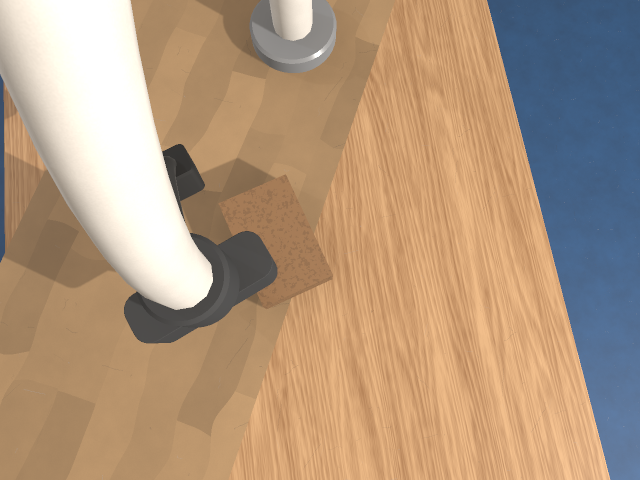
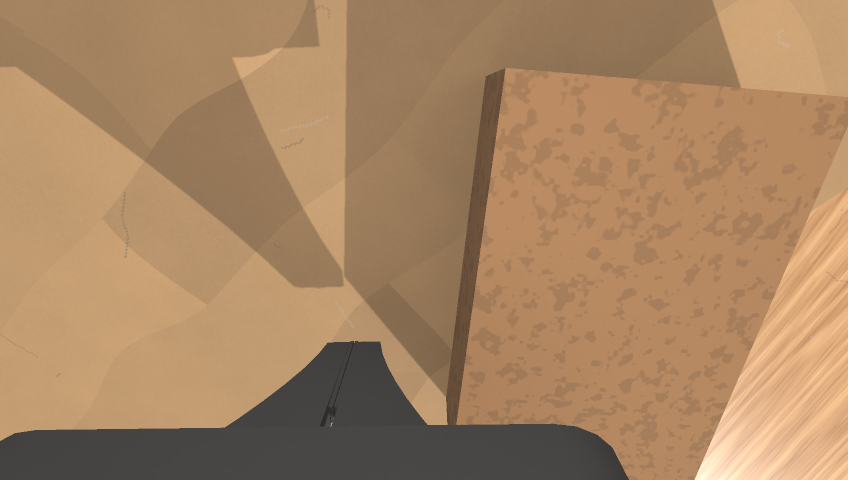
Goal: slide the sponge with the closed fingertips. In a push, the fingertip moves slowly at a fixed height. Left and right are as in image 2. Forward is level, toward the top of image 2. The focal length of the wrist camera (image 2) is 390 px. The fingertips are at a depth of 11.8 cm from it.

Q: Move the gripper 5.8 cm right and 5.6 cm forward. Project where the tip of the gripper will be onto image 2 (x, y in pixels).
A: (572, 162)

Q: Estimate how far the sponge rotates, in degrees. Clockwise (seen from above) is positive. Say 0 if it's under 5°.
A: 28

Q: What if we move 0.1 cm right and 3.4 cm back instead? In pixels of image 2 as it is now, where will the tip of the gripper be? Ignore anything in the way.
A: (362, 433)
